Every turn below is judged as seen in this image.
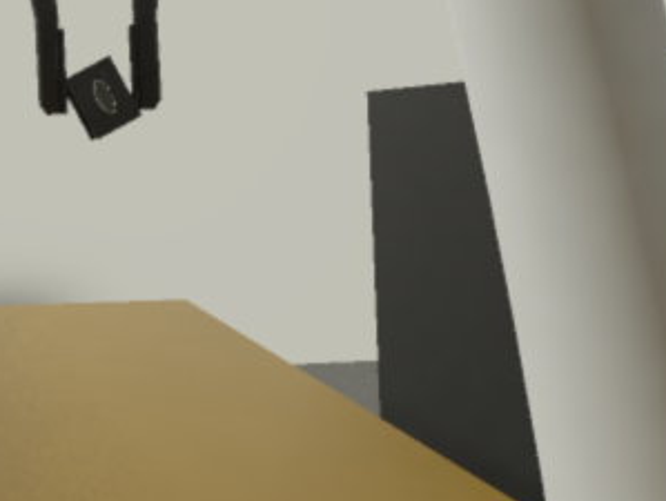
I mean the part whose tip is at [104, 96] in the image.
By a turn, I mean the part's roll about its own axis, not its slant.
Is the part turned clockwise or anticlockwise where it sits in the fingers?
anticlockwise
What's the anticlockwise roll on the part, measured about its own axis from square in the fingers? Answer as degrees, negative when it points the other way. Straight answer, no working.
25
